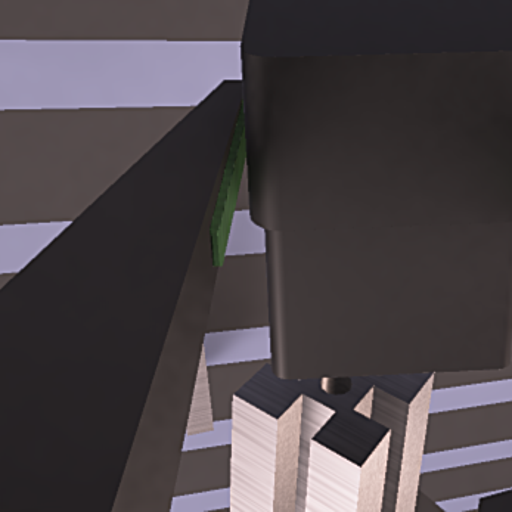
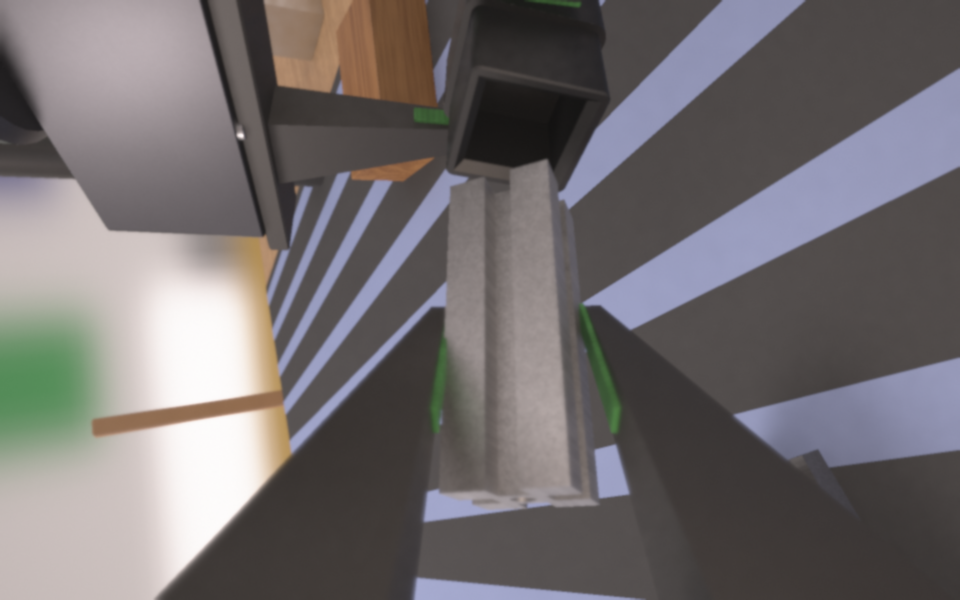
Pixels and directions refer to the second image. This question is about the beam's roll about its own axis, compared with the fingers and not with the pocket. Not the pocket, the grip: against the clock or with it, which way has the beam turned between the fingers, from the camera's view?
against
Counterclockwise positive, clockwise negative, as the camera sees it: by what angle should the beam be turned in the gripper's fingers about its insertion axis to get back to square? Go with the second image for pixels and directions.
-21°
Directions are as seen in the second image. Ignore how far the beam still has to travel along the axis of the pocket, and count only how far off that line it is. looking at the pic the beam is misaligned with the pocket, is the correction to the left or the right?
to the right
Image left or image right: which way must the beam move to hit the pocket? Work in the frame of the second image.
Image right
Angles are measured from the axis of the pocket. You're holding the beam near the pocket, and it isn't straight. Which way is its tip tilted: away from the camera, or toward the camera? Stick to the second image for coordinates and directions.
toward
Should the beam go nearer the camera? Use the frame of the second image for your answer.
Yes
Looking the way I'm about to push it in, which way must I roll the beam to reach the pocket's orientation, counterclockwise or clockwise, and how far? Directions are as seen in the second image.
Clockwise, 36°.
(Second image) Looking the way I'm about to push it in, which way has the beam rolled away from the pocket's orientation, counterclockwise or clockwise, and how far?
Counterclockwise, 36°.
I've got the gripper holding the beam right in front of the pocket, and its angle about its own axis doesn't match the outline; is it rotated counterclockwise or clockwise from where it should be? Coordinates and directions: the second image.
It's rotated 36° counterclockwise from where it should be.
